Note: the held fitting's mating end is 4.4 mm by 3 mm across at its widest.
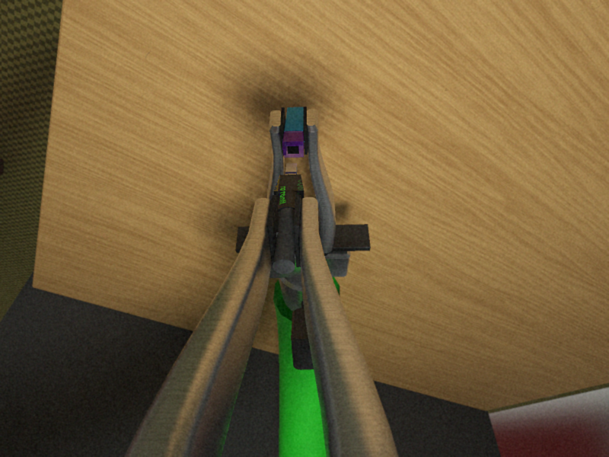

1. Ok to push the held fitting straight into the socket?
Yes. It's lined up and straight, so push it straight in.
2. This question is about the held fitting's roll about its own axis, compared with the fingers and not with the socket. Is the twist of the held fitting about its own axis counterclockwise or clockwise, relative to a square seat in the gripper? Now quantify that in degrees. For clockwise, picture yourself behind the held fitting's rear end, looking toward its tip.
0 deg
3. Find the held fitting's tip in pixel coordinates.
(291, 166)
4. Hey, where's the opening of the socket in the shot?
(293, 150)
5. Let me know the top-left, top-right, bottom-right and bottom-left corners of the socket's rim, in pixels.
(287, 146), (298, 146), (298, 153), (287, 153)
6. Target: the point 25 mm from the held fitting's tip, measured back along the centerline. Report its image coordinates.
(289, 198)
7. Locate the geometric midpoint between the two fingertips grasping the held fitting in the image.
(287, 214)
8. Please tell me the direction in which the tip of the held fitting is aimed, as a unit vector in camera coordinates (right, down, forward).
[0.01, -0.62, 0.79]
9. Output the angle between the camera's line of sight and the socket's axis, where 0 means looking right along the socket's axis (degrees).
25
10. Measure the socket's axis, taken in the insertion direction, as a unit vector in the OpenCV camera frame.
[0.01, -0.62, 0.79]
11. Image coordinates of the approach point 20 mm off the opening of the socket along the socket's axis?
(291, 171)
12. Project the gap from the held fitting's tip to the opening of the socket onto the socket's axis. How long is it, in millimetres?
16 mm
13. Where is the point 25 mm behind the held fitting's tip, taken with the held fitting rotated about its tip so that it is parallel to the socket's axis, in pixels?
(289, 198)
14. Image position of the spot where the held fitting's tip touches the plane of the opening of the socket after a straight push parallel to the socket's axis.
(293, 150)
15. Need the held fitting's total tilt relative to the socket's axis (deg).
0
